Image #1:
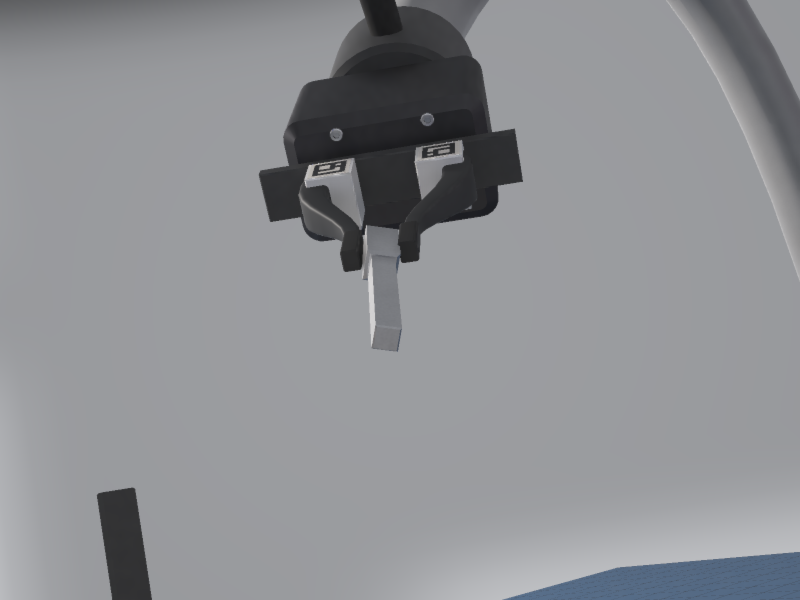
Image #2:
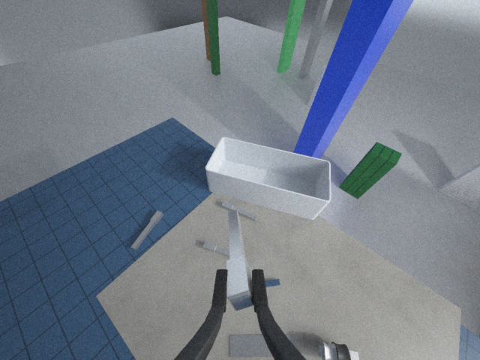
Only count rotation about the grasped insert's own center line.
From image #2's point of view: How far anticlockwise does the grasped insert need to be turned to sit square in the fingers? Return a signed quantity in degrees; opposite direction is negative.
-19.5

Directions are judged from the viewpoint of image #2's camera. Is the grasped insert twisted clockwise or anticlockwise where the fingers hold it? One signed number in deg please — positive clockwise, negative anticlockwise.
-19.5

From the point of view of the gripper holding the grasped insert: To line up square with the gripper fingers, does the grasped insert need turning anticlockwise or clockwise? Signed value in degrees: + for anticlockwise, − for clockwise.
-19.5
